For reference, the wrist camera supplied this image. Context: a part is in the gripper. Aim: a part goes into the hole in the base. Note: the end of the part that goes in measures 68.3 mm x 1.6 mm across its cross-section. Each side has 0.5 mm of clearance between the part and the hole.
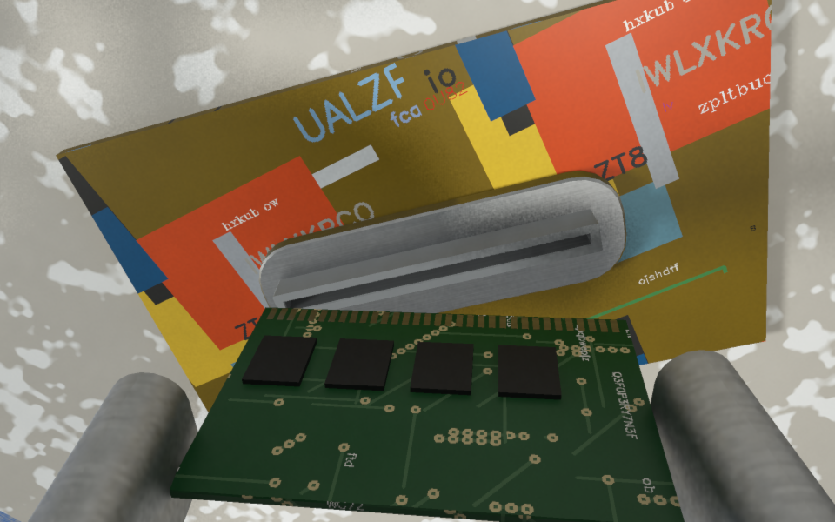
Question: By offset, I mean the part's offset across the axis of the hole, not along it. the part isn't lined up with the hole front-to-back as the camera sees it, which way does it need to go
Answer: back, away from the camera
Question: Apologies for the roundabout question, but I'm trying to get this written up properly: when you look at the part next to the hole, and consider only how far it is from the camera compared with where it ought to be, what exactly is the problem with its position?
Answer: It's too close to the camera
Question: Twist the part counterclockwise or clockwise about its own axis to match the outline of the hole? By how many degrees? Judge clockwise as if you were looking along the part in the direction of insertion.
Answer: 13° counterclockwise
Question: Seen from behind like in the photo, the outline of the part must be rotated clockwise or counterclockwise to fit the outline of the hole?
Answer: counterclockwise
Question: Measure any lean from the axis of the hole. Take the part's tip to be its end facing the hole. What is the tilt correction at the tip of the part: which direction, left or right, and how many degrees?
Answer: Left, 5°
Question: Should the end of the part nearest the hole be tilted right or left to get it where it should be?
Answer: left
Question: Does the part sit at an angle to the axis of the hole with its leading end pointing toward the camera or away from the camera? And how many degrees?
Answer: 1° toward
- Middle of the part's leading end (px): (439,316)
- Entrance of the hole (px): (432,274)
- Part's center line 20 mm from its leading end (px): (430,390)
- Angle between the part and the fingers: 8°
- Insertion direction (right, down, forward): [0.02, -0.50, 0.86]
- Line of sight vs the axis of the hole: 31°
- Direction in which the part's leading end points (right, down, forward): [0.11, -0.53, 0.84]
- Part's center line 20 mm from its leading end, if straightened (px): (441,387)
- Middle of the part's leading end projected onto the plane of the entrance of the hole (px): (438,262)
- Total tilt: 6°
